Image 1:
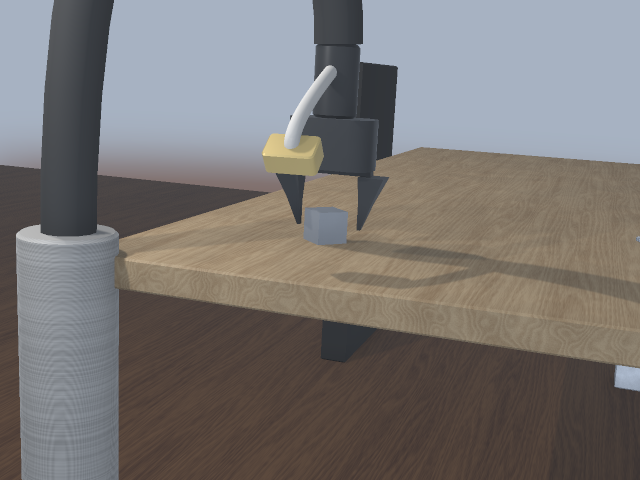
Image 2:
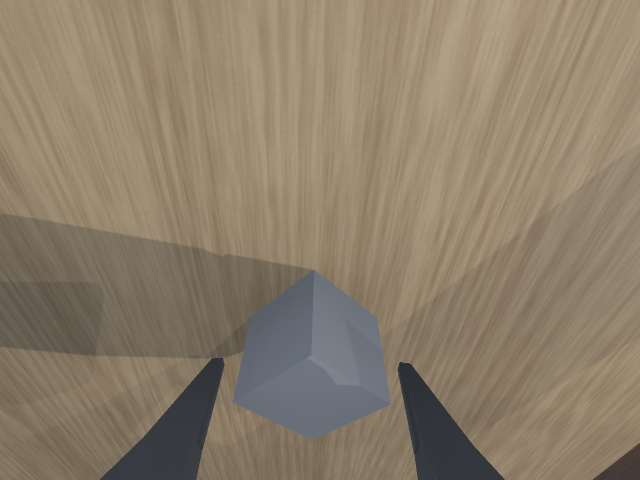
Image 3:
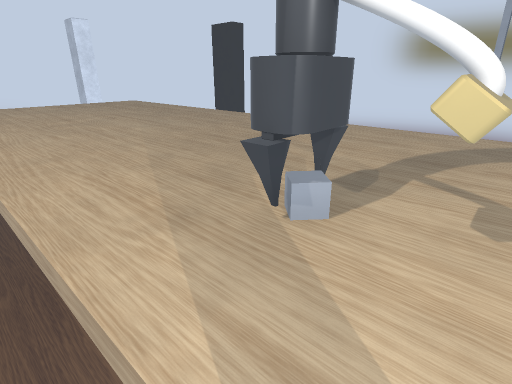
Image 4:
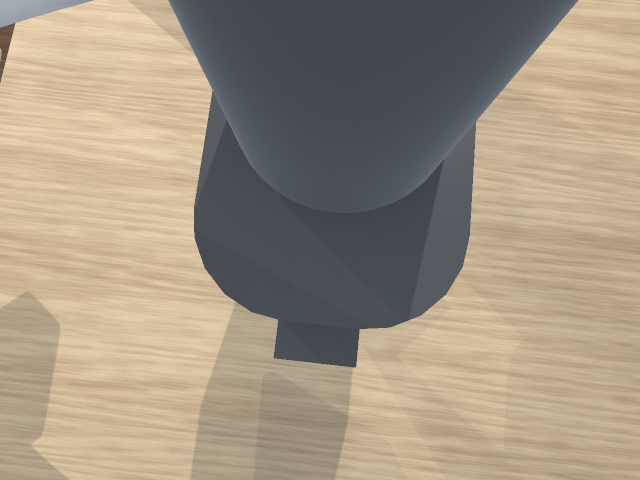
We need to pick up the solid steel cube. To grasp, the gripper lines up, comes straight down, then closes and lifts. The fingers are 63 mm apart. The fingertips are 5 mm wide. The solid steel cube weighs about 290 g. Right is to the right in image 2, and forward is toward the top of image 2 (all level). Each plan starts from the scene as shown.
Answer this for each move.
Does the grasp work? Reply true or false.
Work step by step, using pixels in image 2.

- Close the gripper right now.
Open fingertips: (223, 361) and (398, 365)
Their height above the table: 14 mm
Way in: clear.
The fingers overlap it by 20 mm from their tips.
They meet a corner or a slope.
That's too steep for friction to hold.
Answer: false

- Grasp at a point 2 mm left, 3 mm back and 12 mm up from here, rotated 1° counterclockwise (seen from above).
Open fingertips: (213, 399) and (399, 401)
Their height above the table: 26 mm
Way in: clear.
The fingers overlap it by 8 mm from their tips.
They meet a corner or a slope.
That's too steep for friction to hold.
Answer: false
